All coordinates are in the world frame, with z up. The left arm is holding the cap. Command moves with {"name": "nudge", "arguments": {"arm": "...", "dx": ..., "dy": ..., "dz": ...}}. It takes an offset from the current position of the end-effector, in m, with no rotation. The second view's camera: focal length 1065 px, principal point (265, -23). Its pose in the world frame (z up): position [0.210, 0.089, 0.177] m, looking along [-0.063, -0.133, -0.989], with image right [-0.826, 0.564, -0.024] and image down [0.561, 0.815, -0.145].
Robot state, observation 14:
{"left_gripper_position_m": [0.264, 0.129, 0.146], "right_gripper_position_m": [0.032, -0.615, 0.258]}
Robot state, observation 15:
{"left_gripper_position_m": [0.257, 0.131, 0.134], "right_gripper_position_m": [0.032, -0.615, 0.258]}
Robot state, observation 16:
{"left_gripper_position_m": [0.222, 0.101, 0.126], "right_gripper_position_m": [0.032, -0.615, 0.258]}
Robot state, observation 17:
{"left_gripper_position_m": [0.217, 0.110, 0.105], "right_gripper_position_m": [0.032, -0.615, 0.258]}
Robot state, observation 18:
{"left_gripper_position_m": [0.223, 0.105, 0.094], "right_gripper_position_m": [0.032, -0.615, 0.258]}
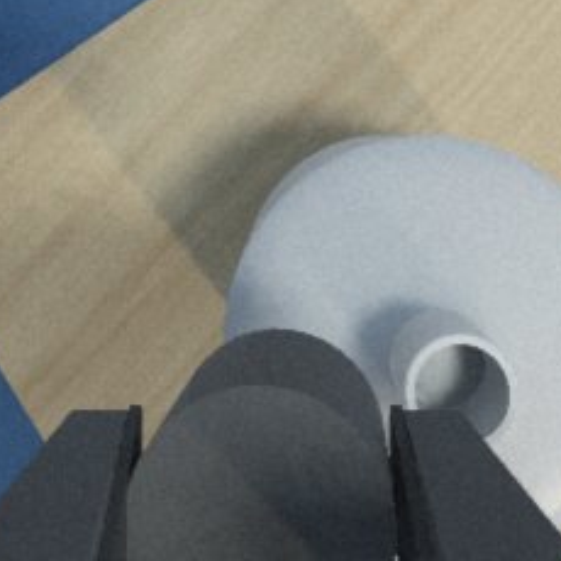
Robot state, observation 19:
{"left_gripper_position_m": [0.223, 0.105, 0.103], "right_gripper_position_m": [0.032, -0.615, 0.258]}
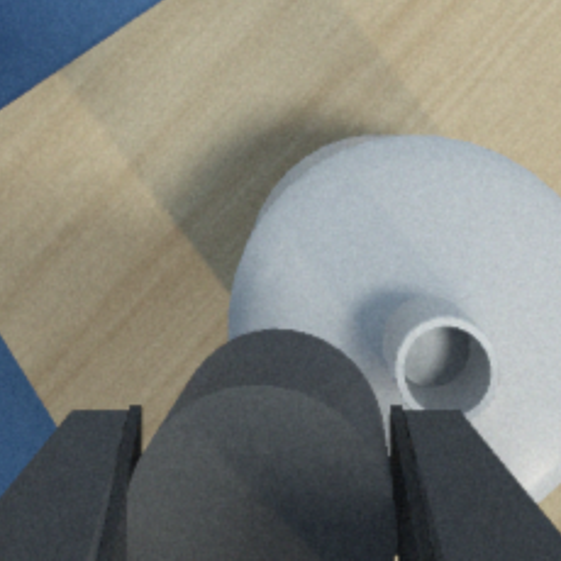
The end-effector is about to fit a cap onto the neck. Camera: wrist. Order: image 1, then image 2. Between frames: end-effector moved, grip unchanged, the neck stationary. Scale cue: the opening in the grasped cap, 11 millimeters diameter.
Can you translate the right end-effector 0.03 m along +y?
{"name": "nudge", "arguments": {"arm": "right", "dx": 0.000, "dy": 0.030, "dz": 0.000}}
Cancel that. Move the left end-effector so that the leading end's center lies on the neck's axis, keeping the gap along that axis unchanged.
{"name": "nudge", "arguments": {"arm": "left", "dx": -0.013, "dy": 0.009, "dz": 0.000}}
